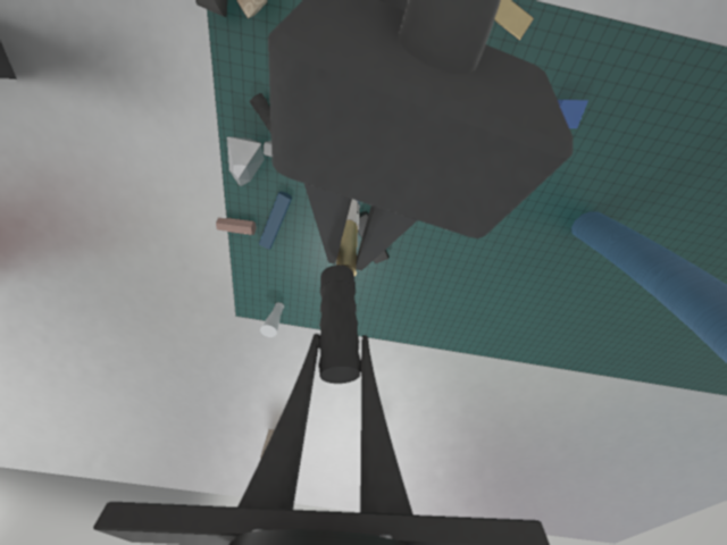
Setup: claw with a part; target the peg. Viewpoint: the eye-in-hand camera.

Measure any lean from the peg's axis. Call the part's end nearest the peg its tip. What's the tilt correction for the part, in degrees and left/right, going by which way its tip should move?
6° right
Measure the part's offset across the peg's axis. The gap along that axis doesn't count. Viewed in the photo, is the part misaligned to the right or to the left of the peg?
Left
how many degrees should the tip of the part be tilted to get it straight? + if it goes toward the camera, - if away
-7°
